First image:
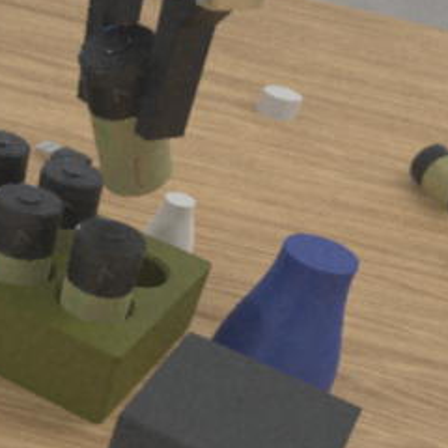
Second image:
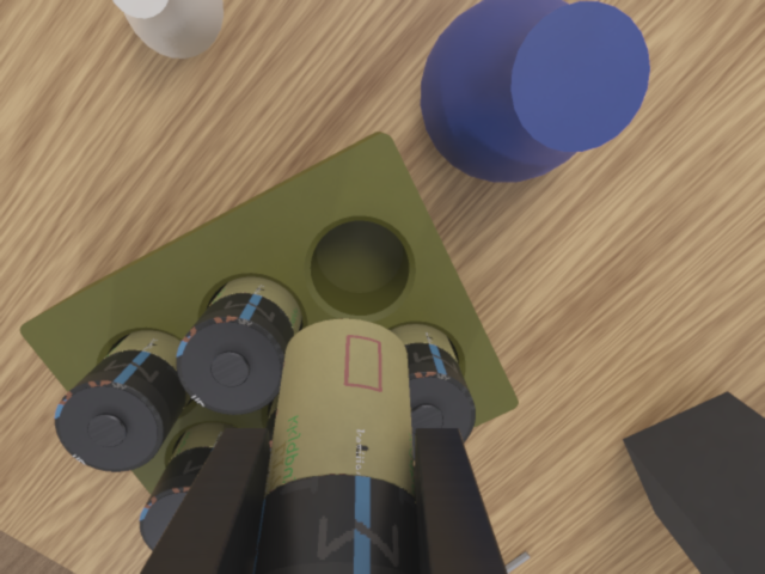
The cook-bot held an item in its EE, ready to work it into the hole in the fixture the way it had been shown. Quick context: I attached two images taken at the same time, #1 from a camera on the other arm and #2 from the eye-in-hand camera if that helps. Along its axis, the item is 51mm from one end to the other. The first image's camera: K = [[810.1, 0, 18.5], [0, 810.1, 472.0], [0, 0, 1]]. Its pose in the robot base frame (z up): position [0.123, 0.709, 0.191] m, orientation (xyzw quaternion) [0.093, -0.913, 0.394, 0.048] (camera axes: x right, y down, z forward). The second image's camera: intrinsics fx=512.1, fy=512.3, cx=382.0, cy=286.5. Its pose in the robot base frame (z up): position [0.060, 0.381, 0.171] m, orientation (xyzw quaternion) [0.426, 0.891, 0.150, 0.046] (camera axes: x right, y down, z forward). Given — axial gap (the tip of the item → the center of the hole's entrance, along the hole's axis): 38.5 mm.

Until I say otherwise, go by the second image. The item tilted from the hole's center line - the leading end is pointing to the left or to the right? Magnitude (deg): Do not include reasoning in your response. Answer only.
0.6° right
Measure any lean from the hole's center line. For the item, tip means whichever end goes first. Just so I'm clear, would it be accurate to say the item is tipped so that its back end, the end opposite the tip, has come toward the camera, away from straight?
No
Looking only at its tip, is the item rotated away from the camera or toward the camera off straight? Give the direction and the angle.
Toward the camera, 27.3°
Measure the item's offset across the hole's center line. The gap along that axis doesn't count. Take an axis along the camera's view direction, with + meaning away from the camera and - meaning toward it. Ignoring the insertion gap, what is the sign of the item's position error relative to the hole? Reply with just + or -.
+
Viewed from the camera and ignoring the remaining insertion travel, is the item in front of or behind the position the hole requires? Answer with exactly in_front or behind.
behind
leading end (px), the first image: (137, 174)
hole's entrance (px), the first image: (133, 266)
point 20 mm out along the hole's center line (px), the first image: (146, 221)
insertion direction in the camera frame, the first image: [-0.16, 0.71, 0.69]
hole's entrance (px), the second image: (360, 271)
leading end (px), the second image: (346, 357)
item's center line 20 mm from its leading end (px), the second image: (343, 443)
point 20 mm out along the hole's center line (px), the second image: (360, 293)
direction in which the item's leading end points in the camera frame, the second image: [-0.02, -0.71, 0.71]
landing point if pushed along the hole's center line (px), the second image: (349, 298)
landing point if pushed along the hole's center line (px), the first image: (113, 265)
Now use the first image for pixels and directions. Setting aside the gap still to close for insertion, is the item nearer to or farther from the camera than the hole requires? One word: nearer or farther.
nearer
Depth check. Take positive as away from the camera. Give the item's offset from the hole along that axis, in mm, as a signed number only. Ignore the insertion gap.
-3.5
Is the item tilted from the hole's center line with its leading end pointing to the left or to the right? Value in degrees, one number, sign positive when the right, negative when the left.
20.1
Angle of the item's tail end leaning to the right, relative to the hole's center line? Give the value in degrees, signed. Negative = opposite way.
-20.1
